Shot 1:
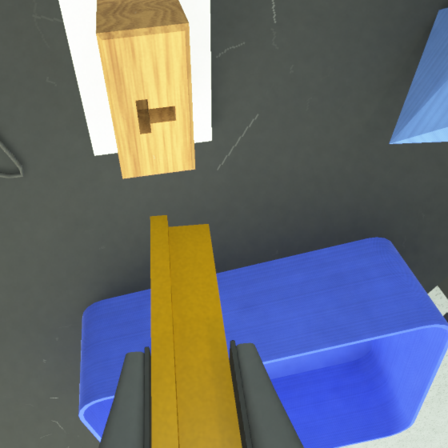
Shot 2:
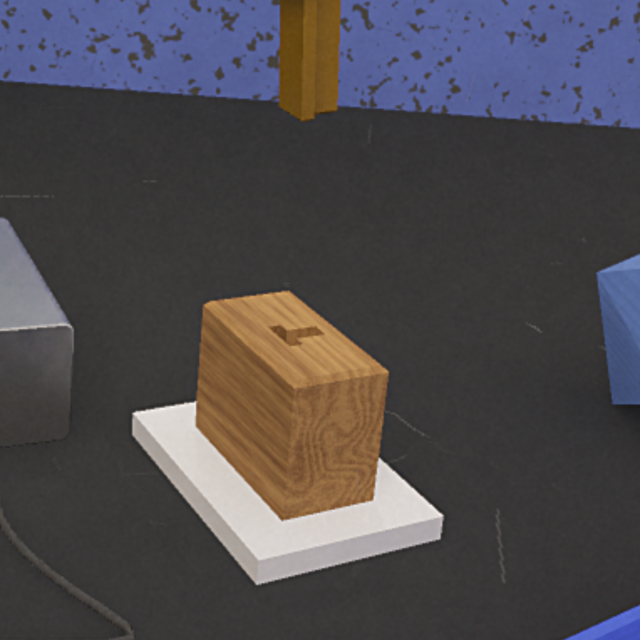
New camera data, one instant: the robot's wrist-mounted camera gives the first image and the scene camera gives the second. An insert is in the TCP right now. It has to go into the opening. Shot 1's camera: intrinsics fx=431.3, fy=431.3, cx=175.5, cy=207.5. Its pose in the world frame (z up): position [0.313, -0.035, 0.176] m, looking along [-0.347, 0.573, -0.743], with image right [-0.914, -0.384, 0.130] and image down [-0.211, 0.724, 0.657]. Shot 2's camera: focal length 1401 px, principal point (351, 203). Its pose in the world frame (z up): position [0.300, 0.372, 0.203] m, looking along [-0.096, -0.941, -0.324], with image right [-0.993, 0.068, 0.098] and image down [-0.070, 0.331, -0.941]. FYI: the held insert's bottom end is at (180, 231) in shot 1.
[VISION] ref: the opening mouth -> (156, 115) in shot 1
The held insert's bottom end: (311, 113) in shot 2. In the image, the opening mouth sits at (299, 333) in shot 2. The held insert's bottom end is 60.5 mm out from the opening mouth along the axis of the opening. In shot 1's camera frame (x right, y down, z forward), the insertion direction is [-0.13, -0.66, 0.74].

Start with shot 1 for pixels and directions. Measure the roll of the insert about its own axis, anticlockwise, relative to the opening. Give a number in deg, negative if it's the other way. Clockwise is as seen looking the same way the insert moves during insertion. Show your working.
Across its tip, its midline runs from (156, 233) to (204, 229)
Matched to the opening, that would run from (156, 233) to (204, 229)
So it's rolled about 0°
=> 0
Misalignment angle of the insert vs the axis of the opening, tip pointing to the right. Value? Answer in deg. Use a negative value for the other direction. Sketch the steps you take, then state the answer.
Tip at (180, 231)
30 mm back along its center line: (190, 354)
If it were straight, that would be at (204, 351)
The difference has a component of 14.4 px to the left
At about 5.74 px/mm, that's 14.4 / 5.74 = 2.5 mm
Its tail end leans asin(2.5 / 30) = 5° that way, so its tip points to the right
=> +5
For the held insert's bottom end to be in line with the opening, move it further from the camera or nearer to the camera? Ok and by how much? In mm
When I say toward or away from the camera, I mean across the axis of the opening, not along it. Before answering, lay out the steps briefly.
Shot 1: tip at (180, 231), opening at (156, 115)
Shot 2: tip at (311, 113), opening at (299, 333)
Let g be the gap along the axis, d the offset away from shot 1's camera, and s the offset to the right in shot 1
s ≈ 0.3 mm
In shot 1 it looks 26.1 mm out along the axis: 0.5 g + 0.87 d = 26.1
In shot 2 it looks 56.7 mm out along the axis: 0.91 g - 0.34 d + 0.24 s = 56.7
Solving: g = 60.5 mm, d = -4.7 mm
=> 4.7 mm further
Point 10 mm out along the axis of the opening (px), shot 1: (159, 131)
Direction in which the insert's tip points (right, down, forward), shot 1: [-0.05, -0.67, 0.74]
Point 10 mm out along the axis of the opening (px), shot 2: (302, 299)
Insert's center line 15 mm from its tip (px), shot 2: (312, 56)
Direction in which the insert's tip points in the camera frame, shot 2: [-0.03, 0.93, 0.37]
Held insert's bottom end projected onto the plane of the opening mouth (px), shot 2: (291, 326)
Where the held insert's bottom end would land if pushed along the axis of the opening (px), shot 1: (155, 103)
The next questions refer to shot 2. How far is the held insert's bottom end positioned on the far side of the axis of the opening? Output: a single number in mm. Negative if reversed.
+3.8
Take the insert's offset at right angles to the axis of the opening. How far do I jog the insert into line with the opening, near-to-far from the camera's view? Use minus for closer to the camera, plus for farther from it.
-3.8 mm
